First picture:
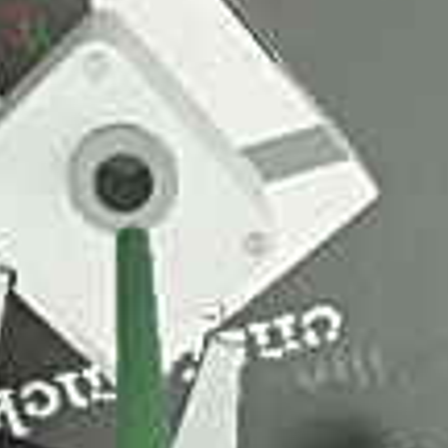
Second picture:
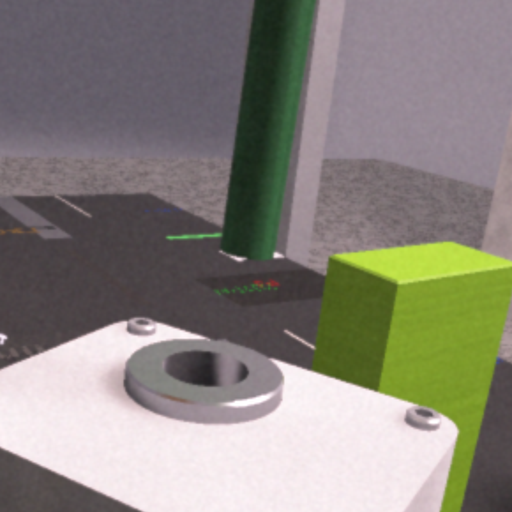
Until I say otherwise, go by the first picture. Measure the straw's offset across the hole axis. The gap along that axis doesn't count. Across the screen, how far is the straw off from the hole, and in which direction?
2.8 mm to the right
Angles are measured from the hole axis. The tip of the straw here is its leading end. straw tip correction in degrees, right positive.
2
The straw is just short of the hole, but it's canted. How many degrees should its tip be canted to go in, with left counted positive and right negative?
-2°
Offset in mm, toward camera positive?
-5.8 mm
